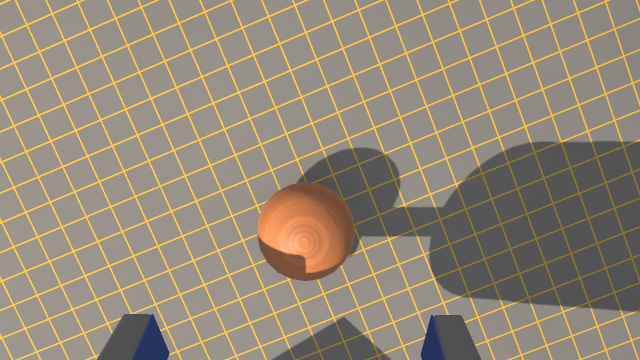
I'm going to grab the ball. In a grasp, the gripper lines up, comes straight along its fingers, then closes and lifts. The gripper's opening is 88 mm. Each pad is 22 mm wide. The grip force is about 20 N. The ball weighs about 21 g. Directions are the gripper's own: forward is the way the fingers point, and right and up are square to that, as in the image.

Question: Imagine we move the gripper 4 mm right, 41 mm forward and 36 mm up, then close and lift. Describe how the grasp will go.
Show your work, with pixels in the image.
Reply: Open fingertips: (187, 176) and (426, 176)
Their height above the table: 37 mm
Way in: clear.
The fingers overlap it by 6 mm from their tips.
They only catch its edge, so the first finger pushes it aside.
Answer: A finger catches its edge, and pushes it aside.

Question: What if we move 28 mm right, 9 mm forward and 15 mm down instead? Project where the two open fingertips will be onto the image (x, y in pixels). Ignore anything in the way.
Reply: (252, 337) and (487, 338)
